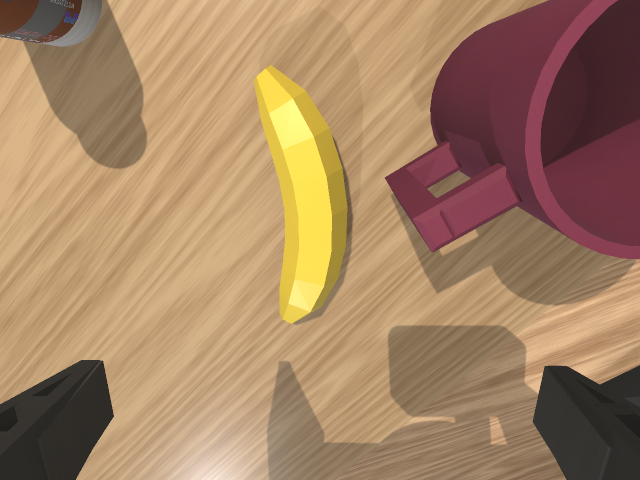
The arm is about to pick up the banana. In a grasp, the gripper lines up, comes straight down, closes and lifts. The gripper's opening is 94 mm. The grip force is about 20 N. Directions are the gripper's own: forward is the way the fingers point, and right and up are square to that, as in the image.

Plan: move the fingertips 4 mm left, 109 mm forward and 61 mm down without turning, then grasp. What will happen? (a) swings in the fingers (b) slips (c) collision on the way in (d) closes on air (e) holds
d

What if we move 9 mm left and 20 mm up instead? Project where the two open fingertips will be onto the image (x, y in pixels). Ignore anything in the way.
(50, 307) and (511, 312)

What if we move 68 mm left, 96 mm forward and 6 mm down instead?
(62, 253) and (275, 255)

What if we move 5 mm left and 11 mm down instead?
(92, 427) and (505, 433)

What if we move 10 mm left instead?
(65, 388) and (494, 393)
